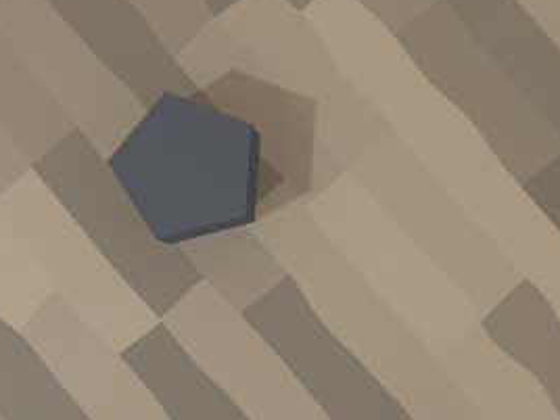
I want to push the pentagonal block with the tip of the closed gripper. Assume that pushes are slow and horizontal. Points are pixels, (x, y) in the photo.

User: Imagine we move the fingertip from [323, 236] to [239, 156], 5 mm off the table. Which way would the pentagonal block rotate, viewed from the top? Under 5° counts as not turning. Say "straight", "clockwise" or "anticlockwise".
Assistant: anticlockwise
